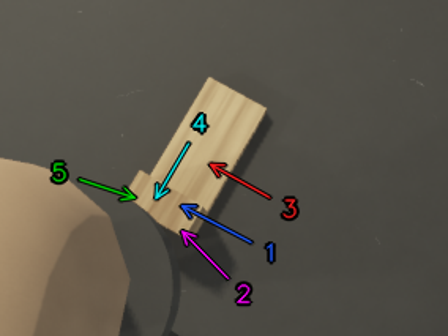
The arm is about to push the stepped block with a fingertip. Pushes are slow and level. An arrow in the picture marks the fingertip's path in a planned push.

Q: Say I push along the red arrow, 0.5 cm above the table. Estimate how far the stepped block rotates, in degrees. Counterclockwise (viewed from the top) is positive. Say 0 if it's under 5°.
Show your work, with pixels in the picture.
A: The push goes from (269, 197) to (210, 164).
In the picture, it goes mostly left.
The center of mass is at (186, 177).
The push's line passes above the center of mass.
Pushing left, above the center of mass, turns it counterclockwise.
Answer: 20
